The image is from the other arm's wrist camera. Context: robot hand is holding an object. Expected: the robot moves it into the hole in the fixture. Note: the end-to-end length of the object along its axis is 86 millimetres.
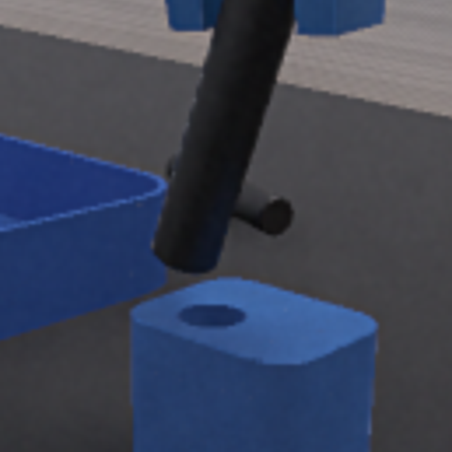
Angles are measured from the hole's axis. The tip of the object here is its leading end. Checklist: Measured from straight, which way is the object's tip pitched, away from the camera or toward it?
The tip is pitched 11° away from the camera.
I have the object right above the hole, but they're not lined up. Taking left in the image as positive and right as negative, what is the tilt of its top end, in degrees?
-15°
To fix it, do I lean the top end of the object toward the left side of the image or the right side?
Left side
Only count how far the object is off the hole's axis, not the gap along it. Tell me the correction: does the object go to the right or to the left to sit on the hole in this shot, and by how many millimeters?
To the right, 6.6 millimeters
